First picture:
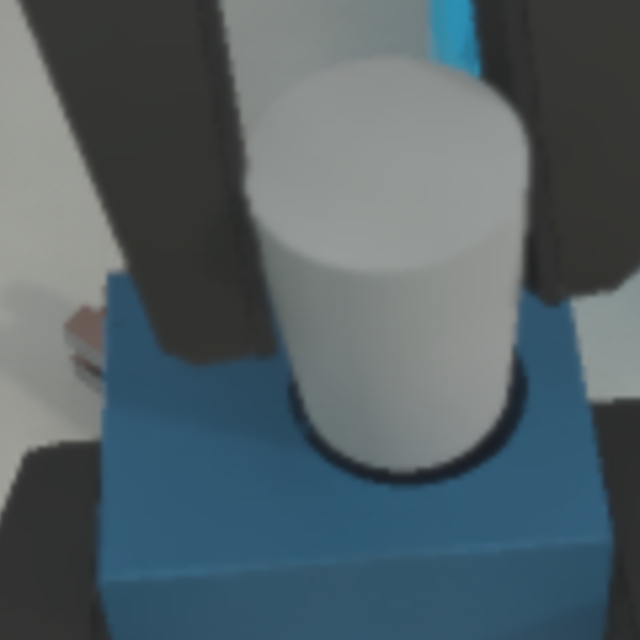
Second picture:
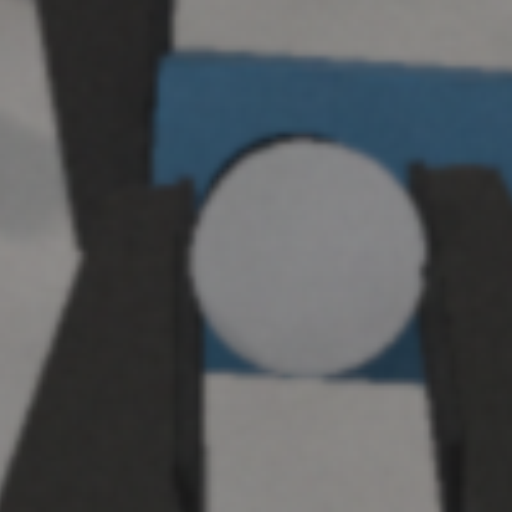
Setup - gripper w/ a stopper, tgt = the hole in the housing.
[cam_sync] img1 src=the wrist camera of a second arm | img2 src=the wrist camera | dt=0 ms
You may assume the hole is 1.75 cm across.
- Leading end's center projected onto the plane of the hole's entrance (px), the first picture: (405, 387)
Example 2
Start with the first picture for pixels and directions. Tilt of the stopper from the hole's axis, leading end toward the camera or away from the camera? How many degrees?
Away, 3 deg
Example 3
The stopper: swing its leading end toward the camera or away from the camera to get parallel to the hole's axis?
Toward
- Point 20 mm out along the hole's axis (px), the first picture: (401, 197)
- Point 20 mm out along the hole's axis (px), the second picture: (295, 263)
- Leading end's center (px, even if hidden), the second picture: (296, 229)
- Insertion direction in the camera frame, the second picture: [-0.06, -0.02, 1.00]
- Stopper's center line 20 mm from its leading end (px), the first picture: (389, 203)
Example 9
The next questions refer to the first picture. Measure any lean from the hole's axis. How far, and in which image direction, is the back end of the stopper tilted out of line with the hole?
2° to the left
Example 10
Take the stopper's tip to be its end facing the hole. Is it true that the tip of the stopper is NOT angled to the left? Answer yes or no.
yes
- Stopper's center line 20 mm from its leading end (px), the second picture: (306, 253)
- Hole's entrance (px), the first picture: (408, 387)
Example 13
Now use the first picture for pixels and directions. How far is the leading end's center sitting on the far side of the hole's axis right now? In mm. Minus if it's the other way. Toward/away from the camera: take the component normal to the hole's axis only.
0.0
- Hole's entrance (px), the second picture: (294, 228)
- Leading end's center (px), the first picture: (405, 382)
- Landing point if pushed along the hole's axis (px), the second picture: (296, 228)
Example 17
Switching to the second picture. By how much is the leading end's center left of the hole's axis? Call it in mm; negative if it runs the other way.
-0.2
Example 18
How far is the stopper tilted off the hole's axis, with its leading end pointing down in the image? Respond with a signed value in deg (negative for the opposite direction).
3
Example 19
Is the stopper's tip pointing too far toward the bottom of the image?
Yes
